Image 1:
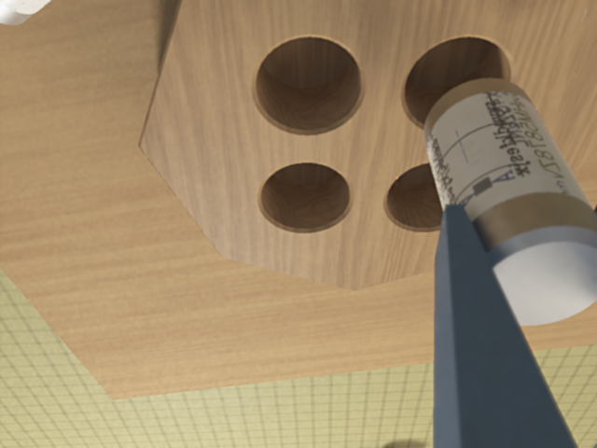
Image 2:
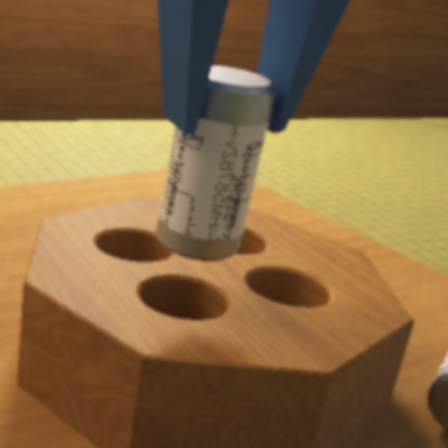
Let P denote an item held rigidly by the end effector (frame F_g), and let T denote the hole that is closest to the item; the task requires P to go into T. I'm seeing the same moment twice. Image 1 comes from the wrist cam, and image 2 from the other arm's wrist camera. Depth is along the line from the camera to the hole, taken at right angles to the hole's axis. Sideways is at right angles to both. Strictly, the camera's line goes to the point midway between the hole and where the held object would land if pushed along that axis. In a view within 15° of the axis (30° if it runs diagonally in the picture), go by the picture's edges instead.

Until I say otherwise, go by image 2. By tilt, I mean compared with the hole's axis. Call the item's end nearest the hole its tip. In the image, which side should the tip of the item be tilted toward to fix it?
Right
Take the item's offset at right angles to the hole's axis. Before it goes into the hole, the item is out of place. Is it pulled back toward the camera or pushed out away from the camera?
Pulled back
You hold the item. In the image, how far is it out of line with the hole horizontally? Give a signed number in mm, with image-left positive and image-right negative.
-1.4 mm
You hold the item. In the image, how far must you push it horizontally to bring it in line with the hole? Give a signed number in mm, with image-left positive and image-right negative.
+1.4 mm
